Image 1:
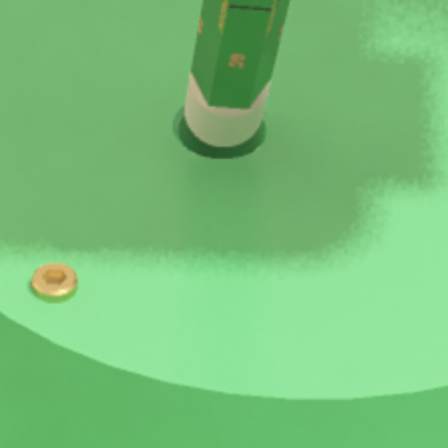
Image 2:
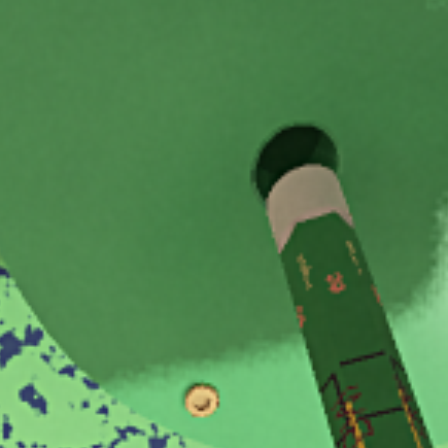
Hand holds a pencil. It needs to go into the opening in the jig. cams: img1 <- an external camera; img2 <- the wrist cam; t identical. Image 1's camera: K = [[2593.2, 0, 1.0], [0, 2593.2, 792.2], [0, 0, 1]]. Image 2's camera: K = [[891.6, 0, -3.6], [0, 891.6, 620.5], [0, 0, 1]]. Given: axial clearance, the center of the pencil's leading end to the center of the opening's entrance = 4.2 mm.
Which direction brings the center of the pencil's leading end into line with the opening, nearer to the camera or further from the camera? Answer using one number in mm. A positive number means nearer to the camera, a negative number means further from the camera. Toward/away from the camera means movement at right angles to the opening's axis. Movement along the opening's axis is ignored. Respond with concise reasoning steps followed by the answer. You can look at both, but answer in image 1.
Leading end at (222, 113), opening at (222, 126)
Gap along the axis ≈ 4.2 mm
Pushed straight in, it lands at (221, 138)
Its miss has a component of 12.9 px nearer to the camera
Scale that way ≈ 5.04 px/mm
Offset = 12.9 / 5.04 = 2.6 mm
Final answer: -2.6
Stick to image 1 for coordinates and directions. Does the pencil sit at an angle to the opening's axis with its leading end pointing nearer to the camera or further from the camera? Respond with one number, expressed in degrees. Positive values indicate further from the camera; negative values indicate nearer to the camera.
+26
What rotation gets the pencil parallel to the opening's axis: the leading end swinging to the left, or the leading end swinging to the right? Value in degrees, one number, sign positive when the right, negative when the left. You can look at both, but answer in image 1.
+4
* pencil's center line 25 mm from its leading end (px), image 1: (241, 24)
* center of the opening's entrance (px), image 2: (296, 170)
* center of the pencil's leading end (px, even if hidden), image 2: (301, 194)
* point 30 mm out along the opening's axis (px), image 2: (312, 215)
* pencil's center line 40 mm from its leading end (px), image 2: (366, 395)
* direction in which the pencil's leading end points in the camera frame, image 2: [-0.03, -0.86, 0.51]
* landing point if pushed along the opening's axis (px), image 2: (299, 188)
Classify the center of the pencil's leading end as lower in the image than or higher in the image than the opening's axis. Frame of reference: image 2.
lower
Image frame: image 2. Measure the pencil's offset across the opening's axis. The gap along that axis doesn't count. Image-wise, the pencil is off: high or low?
Low
